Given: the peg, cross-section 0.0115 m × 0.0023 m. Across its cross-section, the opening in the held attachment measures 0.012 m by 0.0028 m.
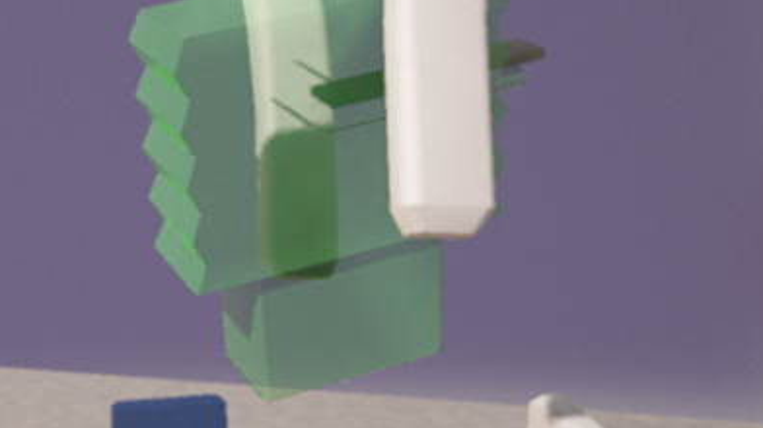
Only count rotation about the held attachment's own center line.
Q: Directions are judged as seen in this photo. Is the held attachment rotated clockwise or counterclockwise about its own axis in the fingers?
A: clockwise
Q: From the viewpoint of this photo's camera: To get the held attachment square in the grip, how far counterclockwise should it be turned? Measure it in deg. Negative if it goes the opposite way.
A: 5
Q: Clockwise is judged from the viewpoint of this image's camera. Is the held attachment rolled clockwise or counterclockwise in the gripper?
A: clockwise
